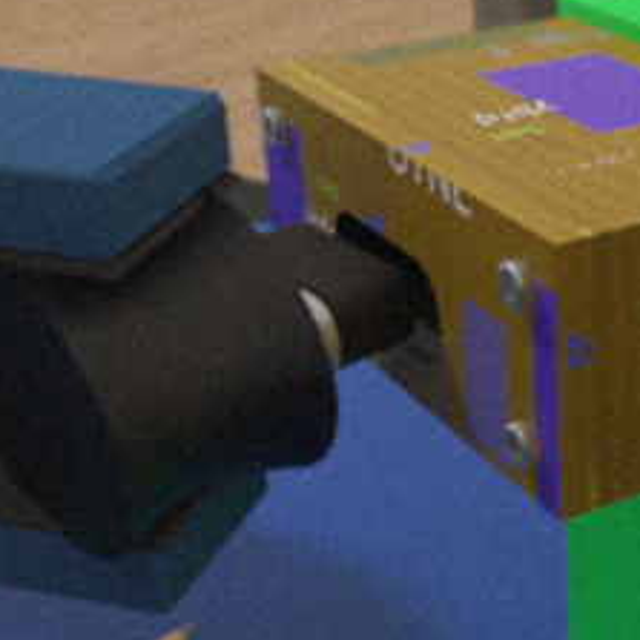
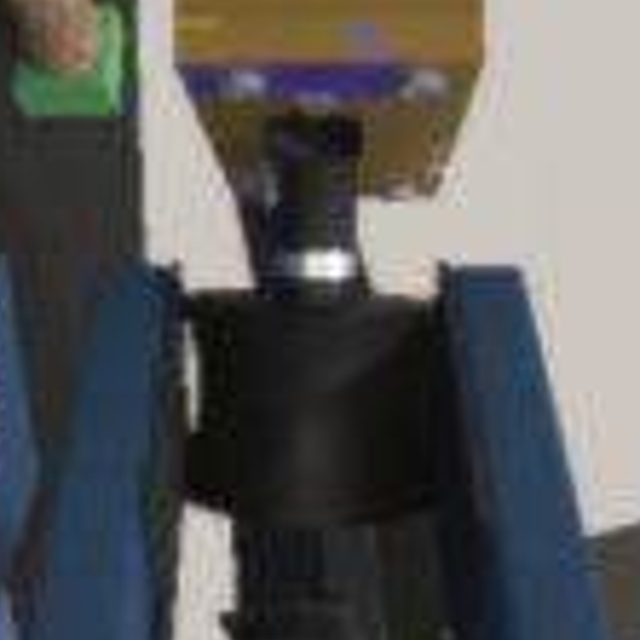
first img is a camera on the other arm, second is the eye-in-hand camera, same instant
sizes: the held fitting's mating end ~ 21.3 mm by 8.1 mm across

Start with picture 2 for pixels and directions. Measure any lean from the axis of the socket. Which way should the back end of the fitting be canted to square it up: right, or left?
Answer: It should be canted right.
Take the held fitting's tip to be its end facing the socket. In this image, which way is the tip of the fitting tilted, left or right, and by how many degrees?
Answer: Right, 2 degrees
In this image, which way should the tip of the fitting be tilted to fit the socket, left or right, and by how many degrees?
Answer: Left, 2 degrees
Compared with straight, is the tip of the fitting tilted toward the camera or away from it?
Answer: The tip is tilted 10° toward the camera.
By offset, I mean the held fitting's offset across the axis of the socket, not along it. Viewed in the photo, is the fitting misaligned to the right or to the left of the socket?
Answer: Right
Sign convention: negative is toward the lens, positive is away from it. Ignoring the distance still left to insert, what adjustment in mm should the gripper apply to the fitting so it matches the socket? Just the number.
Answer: 1.7
